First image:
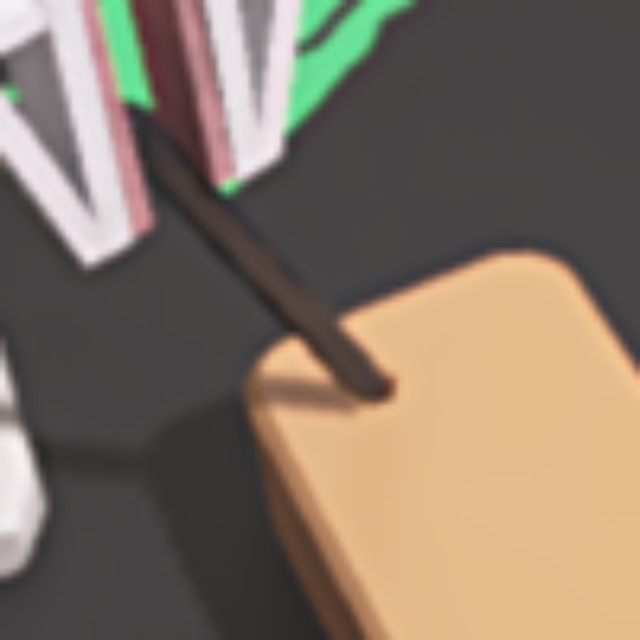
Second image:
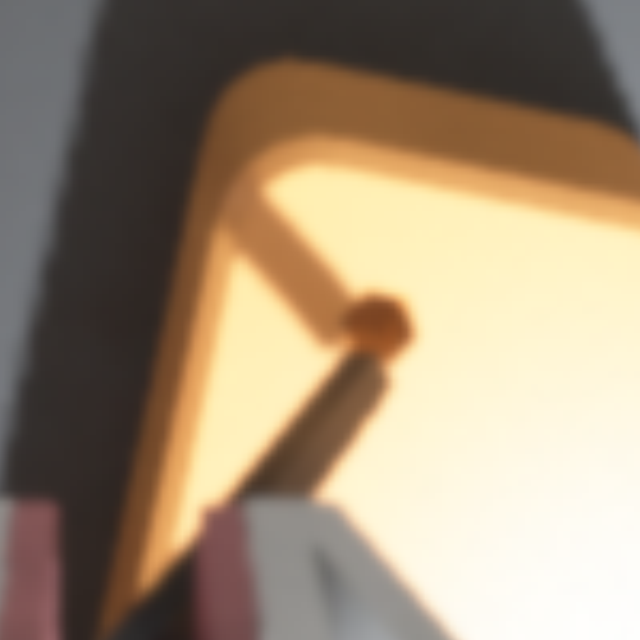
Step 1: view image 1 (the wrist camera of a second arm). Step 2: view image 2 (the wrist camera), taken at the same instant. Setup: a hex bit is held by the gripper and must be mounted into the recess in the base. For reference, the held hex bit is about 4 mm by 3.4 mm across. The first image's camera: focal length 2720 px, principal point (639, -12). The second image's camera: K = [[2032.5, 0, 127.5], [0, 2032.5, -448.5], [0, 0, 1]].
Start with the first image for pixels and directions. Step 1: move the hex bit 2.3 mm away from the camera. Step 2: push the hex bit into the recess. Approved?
Not yet. Swing the hex bit's tail end 19.9 degrees right and 5.7 degrees away from the camera, pivoting on its tip. Twist it 12.0 degrees clockwise, as seen from its tail end. Then make that move, and slide it straight in.
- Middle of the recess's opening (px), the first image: (372, 387)
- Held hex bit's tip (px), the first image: (370, 386)
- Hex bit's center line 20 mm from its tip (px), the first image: (269, 277)
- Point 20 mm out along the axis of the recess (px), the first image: (347, 240)
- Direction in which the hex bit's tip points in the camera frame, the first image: [0.36, 0.57, 0.74]
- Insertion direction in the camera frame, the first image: [0.05, 0.74, 0.67]
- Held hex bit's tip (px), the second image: (363, 379)
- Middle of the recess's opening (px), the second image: (378, 327)
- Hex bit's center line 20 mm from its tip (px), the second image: (268, 502)
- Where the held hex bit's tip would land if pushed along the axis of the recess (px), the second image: (357, 360)
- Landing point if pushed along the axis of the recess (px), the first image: (373, 407)
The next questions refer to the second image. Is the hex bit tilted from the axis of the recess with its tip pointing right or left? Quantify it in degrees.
18.0 degrees right
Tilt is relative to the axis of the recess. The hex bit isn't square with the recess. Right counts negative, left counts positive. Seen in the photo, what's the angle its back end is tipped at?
18.0°
